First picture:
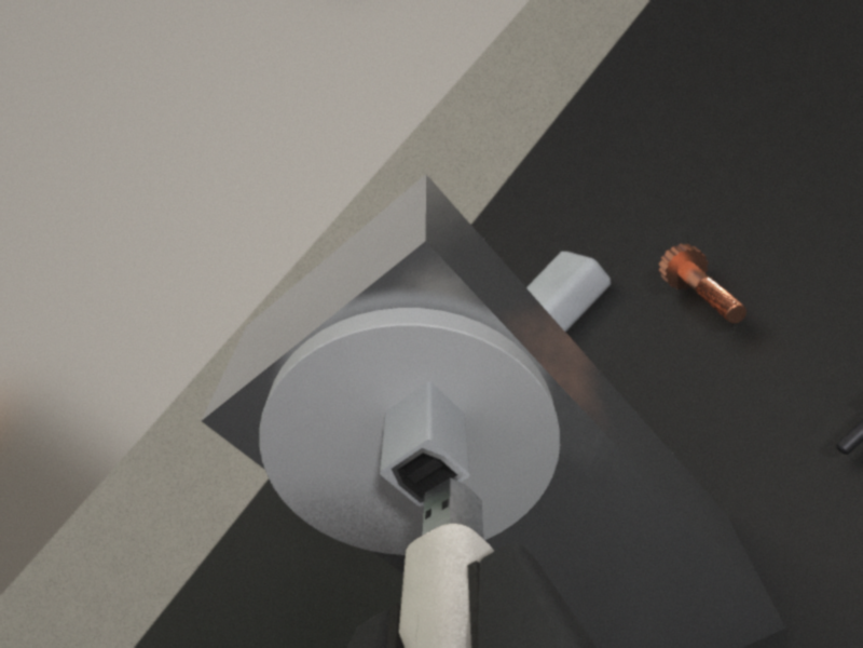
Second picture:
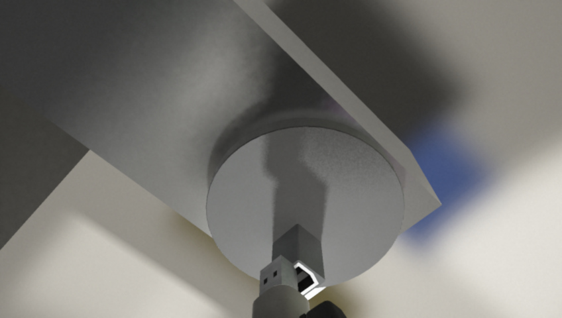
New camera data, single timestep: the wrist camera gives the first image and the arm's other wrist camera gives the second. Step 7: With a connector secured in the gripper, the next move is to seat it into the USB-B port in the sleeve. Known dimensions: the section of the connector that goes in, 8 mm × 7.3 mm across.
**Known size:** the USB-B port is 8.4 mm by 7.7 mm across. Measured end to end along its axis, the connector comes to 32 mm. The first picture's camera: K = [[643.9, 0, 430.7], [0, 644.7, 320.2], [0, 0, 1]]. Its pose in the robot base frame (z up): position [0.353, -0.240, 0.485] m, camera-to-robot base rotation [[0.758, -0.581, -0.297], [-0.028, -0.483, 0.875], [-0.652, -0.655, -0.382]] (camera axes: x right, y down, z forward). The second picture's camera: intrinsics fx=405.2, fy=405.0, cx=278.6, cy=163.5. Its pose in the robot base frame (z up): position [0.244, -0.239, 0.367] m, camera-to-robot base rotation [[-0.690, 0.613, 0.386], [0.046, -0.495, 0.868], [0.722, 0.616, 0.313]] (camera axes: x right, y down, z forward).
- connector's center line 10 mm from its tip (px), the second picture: [280, 297]
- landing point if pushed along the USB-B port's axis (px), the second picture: [279, 268]
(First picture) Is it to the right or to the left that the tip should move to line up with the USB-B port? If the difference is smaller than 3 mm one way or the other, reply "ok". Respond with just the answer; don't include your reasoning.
left
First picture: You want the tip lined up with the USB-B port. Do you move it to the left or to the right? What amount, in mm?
left, 4.4 mm
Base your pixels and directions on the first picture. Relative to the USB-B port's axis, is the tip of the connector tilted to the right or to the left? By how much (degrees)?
right, 2.1 deg
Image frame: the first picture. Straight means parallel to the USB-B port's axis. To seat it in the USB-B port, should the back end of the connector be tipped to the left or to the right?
right
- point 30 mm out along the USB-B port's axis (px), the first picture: [423, 637]
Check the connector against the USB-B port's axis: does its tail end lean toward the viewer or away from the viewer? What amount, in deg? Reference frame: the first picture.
toward, 0.4 deg
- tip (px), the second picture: [279, 269]
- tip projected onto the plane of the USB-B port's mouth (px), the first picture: [450, 495]
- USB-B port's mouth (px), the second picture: [297, 281]
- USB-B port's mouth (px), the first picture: [424, 474]
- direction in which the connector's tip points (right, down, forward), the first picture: [0.03, -0.49, 0.87]
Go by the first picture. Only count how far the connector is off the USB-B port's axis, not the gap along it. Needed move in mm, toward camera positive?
5.1 mm
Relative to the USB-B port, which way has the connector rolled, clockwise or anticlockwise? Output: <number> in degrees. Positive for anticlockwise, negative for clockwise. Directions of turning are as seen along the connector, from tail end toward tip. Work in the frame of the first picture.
-1.4
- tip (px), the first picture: [450, 496]
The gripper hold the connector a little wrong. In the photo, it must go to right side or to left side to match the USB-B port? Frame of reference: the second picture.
Right side
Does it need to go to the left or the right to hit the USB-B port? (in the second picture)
right
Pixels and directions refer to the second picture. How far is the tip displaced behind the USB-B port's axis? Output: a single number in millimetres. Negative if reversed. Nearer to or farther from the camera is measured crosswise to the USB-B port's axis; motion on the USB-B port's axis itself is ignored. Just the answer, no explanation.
-4.6
